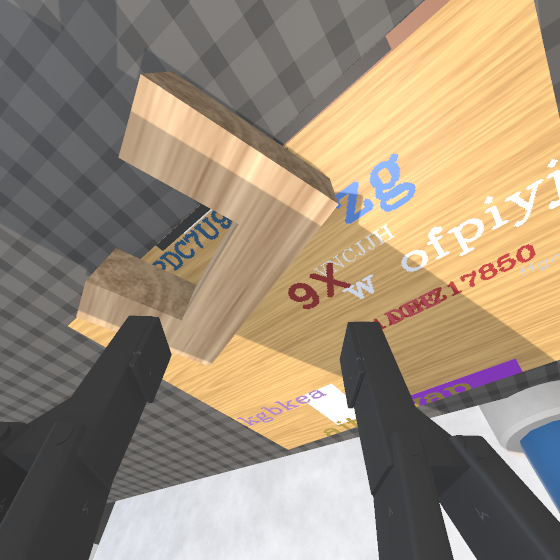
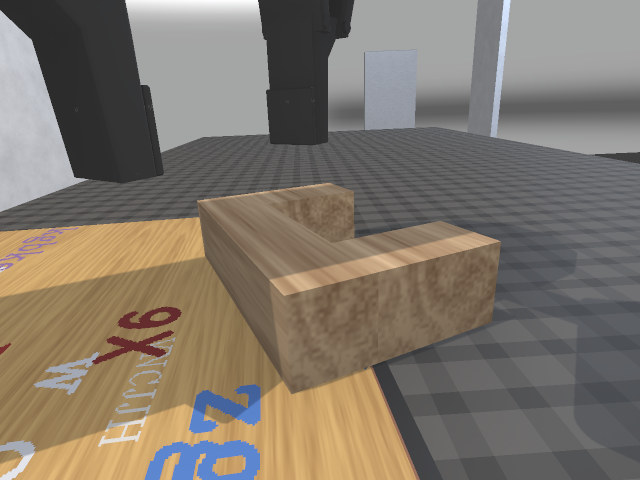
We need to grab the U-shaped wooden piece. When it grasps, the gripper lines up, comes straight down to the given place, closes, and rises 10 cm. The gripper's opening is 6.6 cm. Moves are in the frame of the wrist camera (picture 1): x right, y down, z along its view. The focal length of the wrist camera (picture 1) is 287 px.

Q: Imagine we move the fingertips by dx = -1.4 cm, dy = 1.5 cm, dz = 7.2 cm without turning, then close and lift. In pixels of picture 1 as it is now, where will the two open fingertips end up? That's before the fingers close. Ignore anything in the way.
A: (189, 338) and (295, 341)

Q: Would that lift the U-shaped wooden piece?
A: No.

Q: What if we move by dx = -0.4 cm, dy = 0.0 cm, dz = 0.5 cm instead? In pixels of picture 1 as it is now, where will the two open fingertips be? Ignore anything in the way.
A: (162, 333) and (330, 338)

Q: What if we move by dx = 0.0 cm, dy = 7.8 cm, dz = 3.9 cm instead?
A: (196, 474) and (326, 478)
